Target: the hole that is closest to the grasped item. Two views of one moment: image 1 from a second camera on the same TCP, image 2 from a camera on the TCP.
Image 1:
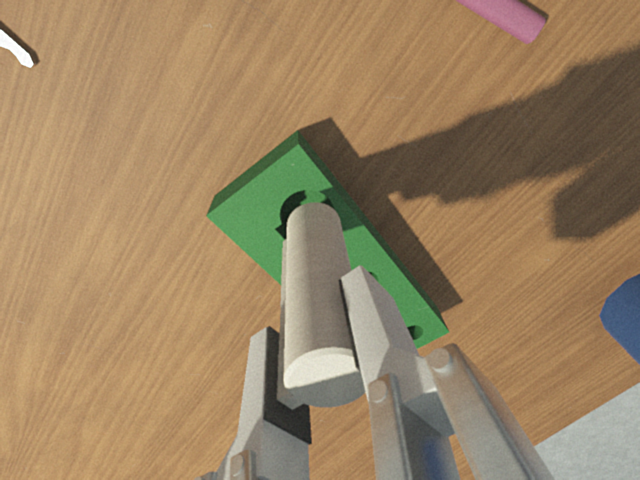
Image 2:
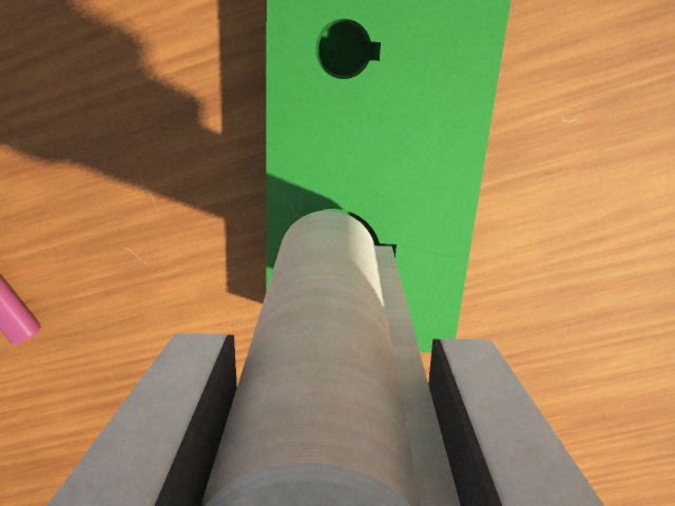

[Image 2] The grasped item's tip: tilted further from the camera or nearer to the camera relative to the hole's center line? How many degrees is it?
0°

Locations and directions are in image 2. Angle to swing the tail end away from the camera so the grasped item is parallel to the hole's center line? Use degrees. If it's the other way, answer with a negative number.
0

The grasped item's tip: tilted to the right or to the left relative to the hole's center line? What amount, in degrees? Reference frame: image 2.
0°

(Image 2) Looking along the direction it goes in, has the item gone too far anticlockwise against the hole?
Yes

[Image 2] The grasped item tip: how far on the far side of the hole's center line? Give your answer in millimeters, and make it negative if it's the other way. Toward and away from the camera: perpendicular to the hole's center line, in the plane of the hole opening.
-3.0

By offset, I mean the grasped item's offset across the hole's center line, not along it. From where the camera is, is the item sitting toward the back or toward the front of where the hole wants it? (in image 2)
front

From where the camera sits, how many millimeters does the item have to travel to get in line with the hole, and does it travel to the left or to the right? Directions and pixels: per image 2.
1.4 mm, to the right

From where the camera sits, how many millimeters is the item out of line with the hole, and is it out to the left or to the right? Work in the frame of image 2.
1.4 mm, to the left
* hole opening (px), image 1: (307, 215)
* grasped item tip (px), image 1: (313, 225)
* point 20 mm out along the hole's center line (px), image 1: (308, 236)
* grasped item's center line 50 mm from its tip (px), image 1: (320, 292)
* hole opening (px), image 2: (332, 255)
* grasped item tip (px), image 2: (327, 254)
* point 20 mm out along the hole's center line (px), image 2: (331, 285)
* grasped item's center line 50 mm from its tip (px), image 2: (321, 358)
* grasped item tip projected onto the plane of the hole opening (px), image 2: (328, 245)
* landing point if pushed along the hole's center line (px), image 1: (313, 217)
